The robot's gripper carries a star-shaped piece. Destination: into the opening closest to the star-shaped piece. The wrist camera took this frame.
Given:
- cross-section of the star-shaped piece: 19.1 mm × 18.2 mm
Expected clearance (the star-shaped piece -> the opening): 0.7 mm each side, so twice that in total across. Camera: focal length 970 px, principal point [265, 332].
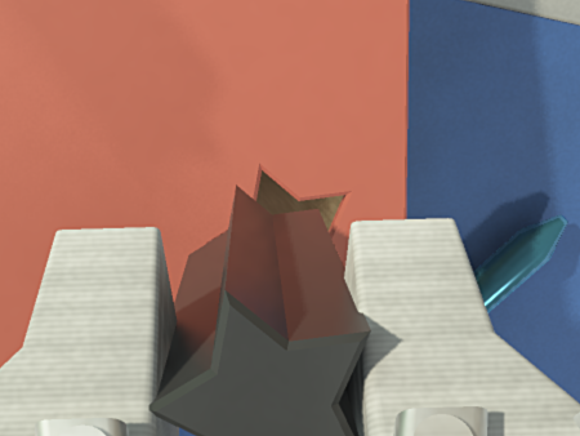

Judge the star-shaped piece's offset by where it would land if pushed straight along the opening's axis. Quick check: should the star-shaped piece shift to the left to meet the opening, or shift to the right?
It should shift to the right.

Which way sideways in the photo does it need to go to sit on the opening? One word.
right

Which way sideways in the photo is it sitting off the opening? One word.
left

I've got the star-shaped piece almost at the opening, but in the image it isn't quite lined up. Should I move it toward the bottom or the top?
bottom

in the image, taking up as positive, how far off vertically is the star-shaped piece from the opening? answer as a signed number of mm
+1.3 mm

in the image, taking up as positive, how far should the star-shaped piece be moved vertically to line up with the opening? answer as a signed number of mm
-1.3 mm
